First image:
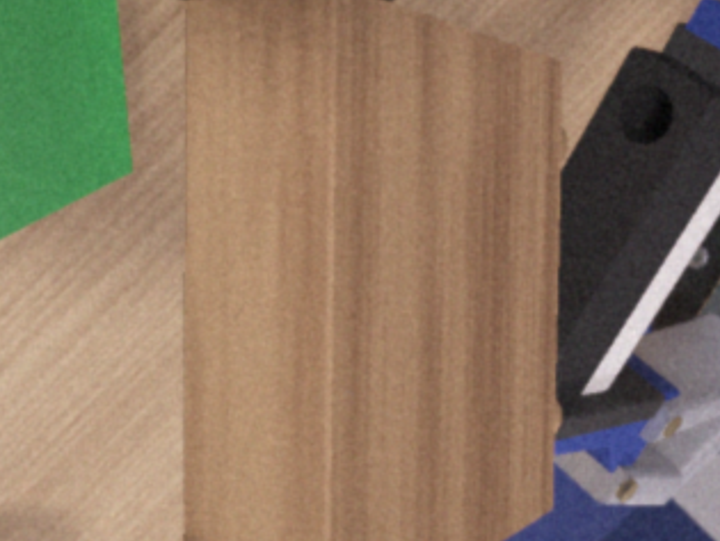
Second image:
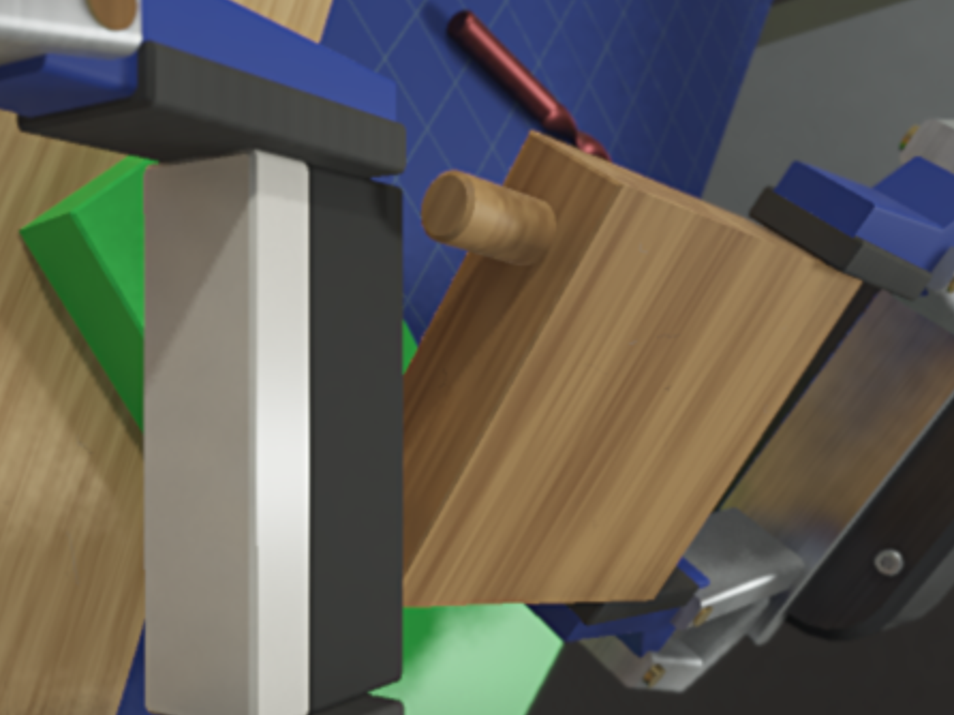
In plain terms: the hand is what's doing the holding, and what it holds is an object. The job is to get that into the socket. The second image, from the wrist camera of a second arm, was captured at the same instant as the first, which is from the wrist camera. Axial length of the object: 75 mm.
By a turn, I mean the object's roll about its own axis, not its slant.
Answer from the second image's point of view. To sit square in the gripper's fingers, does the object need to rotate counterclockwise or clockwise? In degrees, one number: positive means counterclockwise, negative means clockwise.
-2
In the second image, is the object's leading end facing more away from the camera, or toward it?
Toward
